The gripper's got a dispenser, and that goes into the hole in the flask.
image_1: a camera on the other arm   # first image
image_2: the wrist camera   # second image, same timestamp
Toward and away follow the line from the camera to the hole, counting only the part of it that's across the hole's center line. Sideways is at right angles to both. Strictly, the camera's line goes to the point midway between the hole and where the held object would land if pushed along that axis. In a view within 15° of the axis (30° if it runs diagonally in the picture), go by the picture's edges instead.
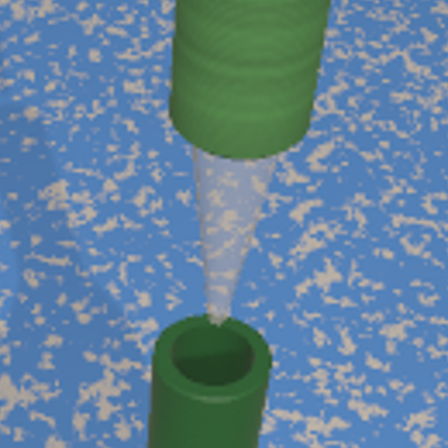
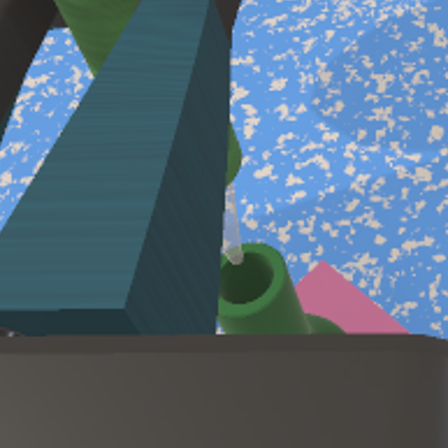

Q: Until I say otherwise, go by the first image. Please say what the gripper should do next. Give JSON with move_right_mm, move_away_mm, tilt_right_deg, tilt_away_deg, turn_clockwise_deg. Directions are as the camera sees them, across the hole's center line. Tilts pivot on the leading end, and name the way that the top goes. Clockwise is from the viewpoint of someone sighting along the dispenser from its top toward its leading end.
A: {"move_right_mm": 0.1, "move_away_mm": 0.0, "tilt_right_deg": 0, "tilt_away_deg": 0, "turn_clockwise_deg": 0}

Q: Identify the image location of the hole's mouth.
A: (212, 354)

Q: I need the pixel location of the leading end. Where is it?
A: (216, 318)

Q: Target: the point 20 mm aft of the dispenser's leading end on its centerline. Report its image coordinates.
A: (229, 199)

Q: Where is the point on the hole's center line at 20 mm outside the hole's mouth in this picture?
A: (225, 244)

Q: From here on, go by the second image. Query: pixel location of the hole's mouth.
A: (245, 277)

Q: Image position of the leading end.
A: (237, 259)

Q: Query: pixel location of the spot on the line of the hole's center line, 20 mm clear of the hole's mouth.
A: (221, 224)

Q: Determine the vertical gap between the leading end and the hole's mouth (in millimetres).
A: 7.0

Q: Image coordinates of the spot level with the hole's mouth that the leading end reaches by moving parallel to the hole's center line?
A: (244, 277)

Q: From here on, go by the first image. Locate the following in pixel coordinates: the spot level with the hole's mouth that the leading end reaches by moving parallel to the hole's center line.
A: (212, 355)
